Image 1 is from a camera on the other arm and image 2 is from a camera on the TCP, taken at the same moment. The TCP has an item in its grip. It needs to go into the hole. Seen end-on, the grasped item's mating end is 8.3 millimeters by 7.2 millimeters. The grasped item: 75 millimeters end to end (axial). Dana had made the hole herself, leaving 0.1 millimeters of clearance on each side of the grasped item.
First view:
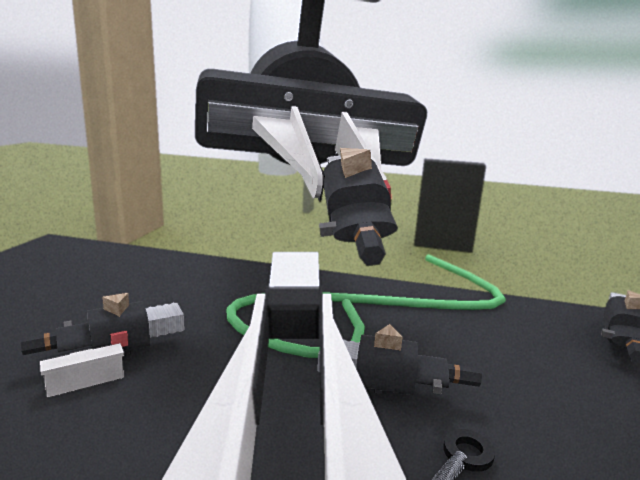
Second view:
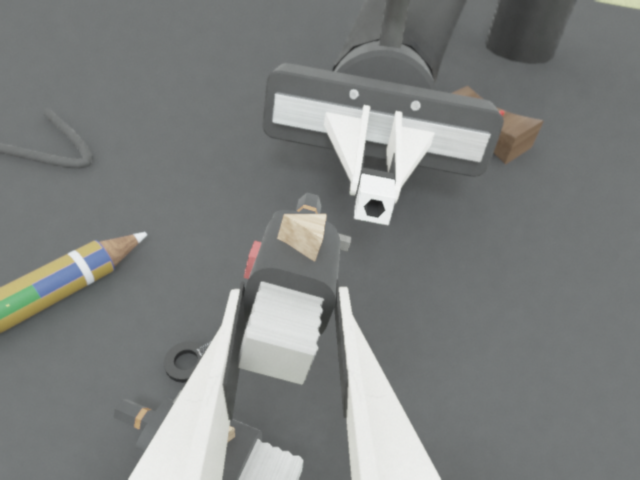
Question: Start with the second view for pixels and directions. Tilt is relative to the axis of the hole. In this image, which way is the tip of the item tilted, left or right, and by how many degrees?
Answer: Left, 2 degrees
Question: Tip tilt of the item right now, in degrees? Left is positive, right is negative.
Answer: +2°
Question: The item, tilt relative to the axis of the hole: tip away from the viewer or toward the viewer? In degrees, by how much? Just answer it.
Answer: toward, 2°
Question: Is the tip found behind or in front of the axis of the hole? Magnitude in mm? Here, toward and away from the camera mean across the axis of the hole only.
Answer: in front, 1.0 mm
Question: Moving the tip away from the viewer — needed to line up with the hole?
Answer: yes
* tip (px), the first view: (372, 256)
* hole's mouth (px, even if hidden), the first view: (296, 268)
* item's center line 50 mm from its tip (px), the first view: (352, 188)
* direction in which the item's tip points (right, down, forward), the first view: [0.05, 0.50, -0.87]
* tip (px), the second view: (310, 202)
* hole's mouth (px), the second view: (374, 208)
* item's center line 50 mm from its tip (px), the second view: (291, 289)
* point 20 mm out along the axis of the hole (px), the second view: (373, 235)
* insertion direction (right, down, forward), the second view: [0.12, -0.49, 0.86]
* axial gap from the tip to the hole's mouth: 5.5 mm
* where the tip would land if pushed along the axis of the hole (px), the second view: (312, 195)
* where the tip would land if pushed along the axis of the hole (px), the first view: (375, 267)
